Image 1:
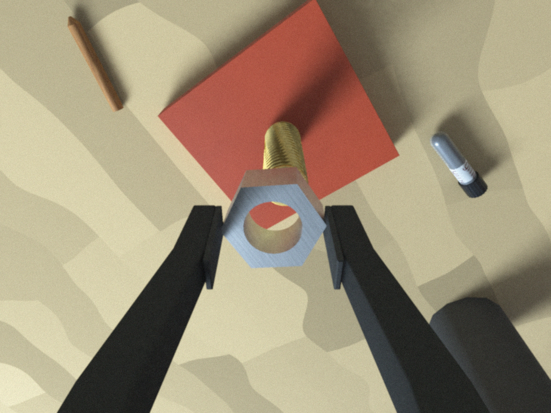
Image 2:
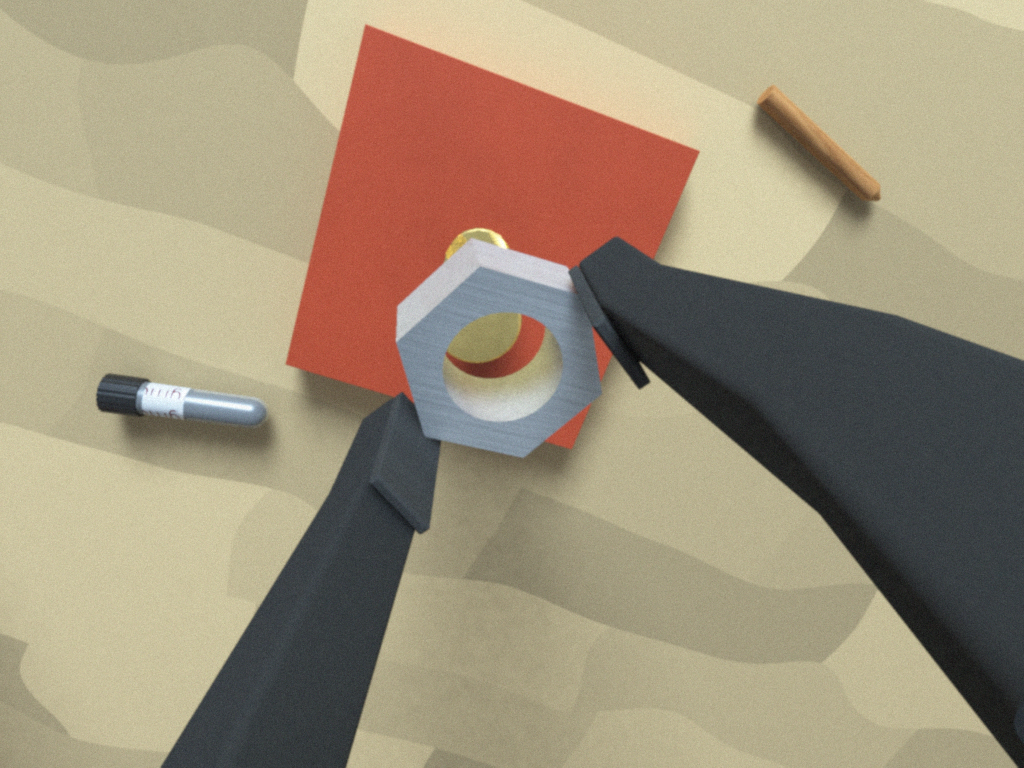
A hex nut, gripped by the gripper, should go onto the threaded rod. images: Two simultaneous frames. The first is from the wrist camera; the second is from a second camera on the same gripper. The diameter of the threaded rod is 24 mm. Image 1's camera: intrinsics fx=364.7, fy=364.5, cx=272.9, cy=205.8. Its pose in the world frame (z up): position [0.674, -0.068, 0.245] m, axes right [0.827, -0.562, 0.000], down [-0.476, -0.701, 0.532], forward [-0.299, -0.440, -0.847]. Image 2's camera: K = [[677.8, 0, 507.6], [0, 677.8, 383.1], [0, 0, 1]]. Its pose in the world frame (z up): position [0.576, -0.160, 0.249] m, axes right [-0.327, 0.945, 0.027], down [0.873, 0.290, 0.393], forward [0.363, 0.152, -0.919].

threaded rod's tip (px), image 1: [285, 187]
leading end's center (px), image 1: [274, 207]
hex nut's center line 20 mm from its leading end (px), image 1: [272, 228]
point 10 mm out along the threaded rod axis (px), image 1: [285, 197]
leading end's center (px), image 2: [492, 330]
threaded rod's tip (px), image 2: [476, 321]
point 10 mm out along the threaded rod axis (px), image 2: [475, 334]
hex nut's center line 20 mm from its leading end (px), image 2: [503, 368]
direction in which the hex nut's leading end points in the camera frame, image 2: [-0.13, -0.45, 0.88]
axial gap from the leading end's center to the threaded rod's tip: 18.2 mm
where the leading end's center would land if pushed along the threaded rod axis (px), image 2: [491, 307]
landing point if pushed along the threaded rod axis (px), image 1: [274, 188]
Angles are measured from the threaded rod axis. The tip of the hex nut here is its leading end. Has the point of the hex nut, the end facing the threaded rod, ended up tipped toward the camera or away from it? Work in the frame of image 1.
Away from it
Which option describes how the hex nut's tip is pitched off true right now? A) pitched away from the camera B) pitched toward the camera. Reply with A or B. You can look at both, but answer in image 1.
A
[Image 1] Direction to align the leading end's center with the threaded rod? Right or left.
right
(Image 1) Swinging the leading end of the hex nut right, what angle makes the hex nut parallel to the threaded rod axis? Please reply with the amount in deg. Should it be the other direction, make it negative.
-2
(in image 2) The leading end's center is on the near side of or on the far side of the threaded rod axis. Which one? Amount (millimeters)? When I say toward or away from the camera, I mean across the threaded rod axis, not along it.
near side, 3.9 mm
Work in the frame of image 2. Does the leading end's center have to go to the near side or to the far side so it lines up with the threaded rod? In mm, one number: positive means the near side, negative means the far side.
-3.9
